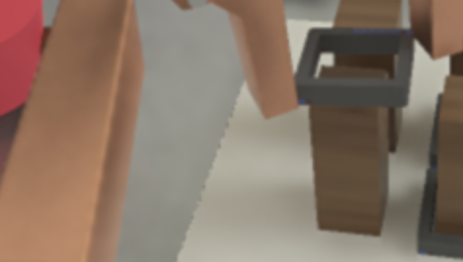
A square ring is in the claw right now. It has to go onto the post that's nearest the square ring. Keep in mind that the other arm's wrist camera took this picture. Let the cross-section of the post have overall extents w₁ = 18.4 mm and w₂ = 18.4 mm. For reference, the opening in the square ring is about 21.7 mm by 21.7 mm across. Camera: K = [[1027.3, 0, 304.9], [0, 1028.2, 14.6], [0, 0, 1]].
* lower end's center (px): [356, 76]
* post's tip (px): [348, 89]
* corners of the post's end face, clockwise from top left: [321, 64], [387, 70], [377, 115], [308, 109]
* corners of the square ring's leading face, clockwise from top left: [310, 47], [415, 48], [408, 108], [293, 105]
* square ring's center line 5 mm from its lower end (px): [355, 59]
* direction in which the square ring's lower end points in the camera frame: [0.08, 0.88, 0.48]
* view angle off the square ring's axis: 58°
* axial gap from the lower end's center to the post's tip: 8.9 mm
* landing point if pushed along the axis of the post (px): [357, 101]
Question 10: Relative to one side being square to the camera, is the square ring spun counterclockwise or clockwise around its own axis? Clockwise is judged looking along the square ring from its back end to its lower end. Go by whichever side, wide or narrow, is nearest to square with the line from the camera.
clockwise
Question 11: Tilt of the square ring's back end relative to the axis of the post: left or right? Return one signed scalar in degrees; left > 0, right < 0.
1
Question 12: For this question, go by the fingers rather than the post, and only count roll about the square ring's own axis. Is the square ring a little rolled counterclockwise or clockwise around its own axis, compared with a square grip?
clockwise
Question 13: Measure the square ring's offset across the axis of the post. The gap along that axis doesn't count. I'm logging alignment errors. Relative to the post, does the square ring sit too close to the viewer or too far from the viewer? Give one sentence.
It sits too close to the viewer.
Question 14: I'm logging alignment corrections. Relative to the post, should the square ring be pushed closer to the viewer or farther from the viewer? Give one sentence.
It should be pushed farther from the viewer.
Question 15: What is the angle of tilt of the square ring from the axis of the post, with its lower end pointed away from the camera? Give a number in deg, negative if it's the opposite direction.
-8
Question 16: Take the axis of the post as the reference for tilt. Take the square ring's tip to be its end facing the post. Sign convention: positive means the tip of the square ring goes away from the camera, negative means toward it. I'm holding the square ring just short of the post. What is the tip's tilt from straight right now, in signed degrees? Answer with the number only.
-8
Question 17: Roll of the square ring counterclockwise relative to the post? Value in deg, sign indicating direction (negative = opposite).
3
